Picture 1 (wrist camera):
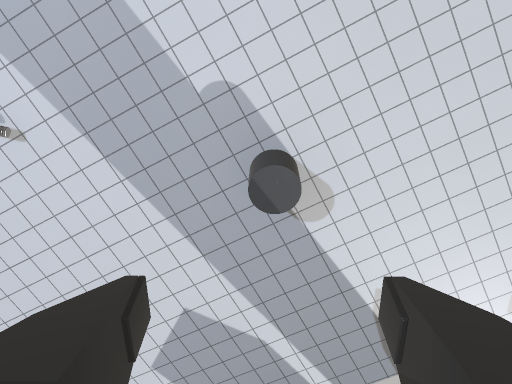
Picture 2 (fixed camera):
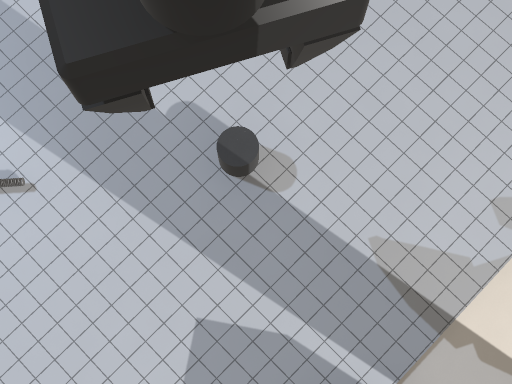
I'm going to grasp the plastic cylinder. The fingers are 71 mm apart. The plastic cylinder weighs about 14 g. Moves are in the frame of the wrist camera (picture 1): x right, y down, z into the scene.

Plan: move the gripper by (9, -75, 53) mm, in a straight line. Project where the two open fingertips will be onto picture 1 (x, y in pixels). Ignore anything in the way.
(200, 91) and (366, 90)

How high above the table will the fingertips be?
46 mm

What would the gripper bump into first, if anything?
Nothing

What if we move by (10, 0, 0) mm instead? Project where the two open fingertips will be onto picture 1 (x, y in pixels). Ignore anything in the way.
(179, 296) and (411, 297)

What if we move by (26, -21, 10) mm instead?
(236, 226) and (452, 226)
